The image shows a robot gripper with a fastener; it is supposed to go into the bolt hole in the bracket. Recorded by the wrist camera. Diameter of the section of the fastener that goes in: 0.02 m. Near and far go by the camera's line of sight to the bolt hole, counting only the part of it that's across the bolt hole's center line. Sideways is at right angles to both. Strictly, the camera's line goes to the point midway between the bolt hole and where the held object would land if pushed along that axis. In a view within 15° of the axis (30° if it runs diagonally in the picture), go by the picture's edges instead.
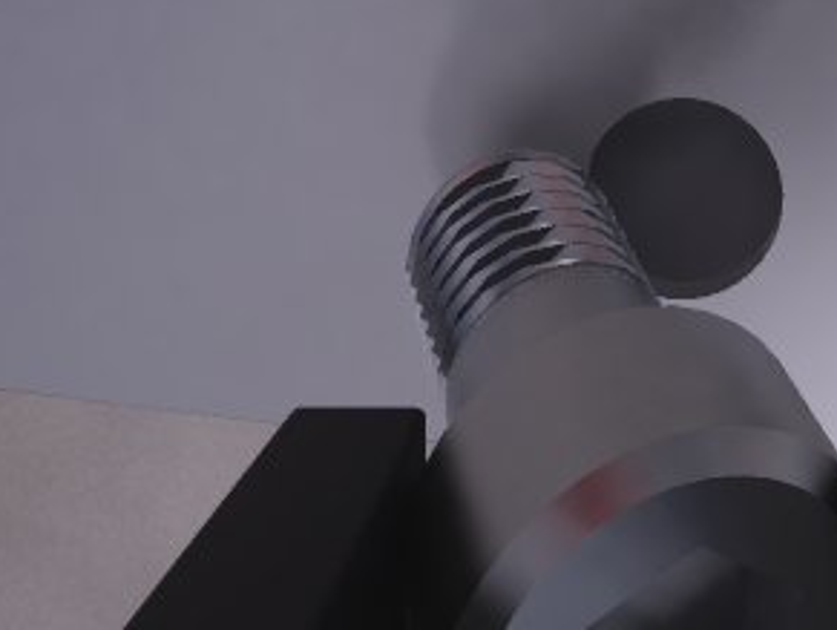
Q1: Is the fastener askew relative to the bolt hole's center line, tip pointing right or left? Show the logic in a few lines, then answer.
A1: Tip at (507, 240)
50 mm back along its center line: (656, 614)
If it were straight, that would be at (330, 592)
The difference has a component of 314.2 px right
At about 15.16 px/mm, that's 314.2 / 15.16 = 20.7 mm
Its rear end leans asin(20.7 / 50) = 24° that way, so its tip points left
Answer: left
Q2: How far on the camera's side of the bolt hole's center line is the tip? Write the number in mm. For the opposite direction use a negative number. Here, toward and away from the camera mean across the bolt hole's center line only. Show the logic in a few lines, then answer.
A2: Tip at (507, 240), bolt hole at (682, 198)
Gap along the axis ≈ 6.6 mm
Pushed straight in, it lands at (521, 211)
Its miss has a component of 68.7 px away from the camera
Scale that way ≈ 9.65 px/mm
Offset = 68.7 / 9.65 = 7.1 mm
Answer: -7.1
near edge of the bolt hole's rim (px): (717, 104)
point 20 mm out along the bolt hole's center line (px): (658, 293)
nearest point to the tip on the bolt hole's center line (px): (675, 227)
